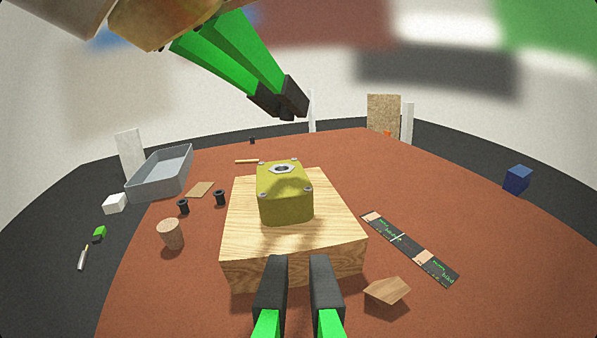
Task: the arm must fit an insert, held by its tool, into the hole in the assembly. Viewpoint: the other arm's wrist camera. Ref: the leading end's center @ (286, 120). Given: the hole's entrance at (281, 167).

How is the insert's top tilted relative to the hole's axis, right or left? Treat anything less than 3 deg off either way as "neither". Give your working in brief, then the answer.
Leading end at (286, 120)
10 mm back along its center line: (288, 109)
If it were straight, that would be at (285, 109)
The difference has a component of 2.2 px right
At about 1.13 px/mm, that's 2.2 / 1.13 = 1.9 mm
Its top leans asin(1.9 / 10) = 11° that way, so its leading end points left
Final answer: right
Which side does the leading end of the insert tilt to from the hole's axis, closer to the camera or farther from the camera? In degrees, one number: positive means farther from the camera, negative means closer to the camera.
-1
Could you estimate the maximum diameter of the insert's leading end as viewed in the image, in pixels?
15 px
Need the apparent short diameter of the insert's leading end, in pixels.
2 px
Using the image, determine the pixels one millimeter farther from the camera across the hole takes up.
0.4
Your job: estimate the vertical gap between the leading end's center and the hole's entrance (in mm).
47.8 mm
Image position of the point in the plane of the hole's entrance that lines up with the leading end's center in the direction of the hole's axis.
(290, 169)
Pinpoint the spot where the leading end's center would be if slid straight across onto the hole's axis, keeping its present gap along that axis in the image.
(277, 119)
